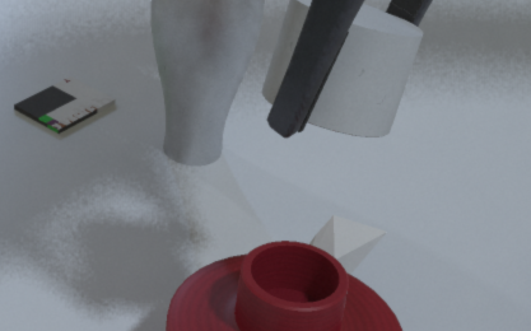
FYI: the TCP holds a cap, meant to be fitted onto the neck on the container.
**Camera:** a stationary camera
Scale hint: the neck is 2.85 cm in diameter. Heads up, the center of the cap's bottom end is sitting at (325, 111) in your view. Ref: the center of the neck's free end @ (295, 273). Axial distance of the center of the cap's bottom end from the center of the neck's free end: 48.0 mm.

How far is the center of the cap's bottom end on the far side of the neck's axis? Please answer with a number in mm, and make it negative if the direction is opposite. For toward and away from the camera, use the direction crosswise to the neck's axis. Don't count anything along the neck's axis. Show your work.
Bottom at (325, 111), neck at (295, 273)
Gap along the axis ≈ 48.0 mm
Pushed straight on, it lands at (299, 265)
Its miss has a component of 8.6 px away from the camera
Scale that way ≈ 2.37 px/mm
Offset = 8.6 / 2.37 = 3.6 mm
=> 3.6

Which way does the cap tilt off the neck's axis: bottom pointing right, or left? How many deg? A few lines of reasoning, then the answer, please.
Bottom at (325, 111)
20 mm back along its center line: (350, 34)
If it were straight, that would be at (337, 39)
The difference has a component of 12.0 px right
At about 4.23 px/mm, that's 12.0 / 4.23 = 2.8 mm
Its upper end leans asin(2.8 / 20) = 8° that way, so its bottom points left
=> left, 8°

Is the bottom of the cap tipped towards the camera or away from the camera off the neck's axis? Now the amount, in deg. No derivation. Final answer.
towards, 16°

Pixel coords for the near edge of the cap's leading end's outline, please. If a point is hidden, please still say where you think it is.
(325, 129)

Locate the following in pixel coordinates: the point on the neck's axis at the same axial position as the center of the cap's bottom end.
(320, 118)
